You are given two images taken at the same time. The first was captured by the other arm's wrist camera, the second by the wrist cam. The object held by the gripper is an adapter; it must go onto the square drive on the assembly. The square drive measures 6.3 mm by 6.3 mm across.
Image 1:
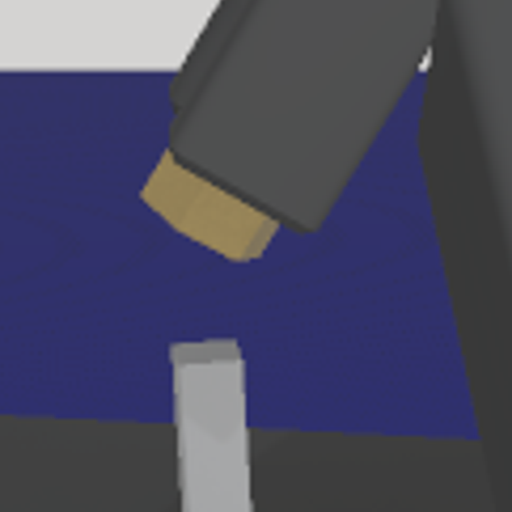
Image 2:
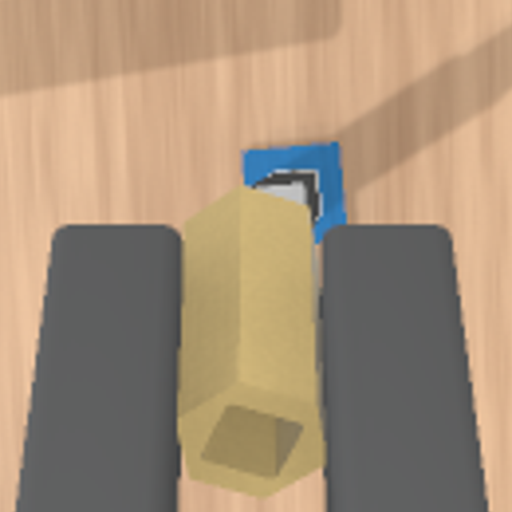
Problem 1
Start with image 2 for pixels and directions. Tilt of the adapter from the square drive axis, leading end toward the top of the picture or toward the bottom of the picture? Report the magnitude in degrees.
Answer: up, 34 degrees
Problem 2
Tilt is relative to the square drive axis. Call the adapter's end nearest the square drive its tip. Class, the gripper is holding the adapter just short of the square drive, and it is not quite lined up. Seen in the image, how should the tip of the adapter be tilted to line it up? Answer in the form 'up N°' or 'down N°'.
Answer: down 34°
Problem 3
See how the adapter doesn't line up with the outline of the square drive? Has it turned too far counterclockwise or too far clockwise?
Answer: clockwise
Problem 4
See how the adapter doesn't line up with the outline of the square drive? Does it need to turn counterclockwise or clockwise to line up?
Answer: counterclockwise
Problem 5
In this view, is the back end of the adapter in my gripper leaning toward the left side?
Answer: No
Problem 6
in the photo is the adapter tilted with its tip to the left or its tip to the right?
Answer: left
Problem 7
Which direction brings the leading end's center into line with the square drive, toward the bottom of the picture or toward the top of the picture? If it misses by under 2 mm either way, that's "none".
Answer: none
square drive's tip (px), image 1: [206, 352]
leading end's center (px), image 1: [198, 228]
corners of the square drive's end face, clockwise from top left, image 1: [170, 344], [235, 339], [242, 360], [177, 365]
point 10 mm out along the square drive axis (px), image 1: [200, 254]
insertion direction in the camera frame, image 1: [0.08, 0.97, 0.24]
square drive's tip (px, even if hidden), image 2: [259, 233]
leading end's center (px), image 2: [251, 241]
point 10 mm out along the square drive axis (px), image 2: [253, 239]
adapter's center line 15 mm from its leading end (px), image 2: [251, 347]
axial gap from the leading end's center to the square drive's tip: 13 mm
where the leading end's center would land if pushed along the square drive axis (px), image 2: [259, 233]
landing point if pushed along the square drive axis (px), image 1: [206, 352]
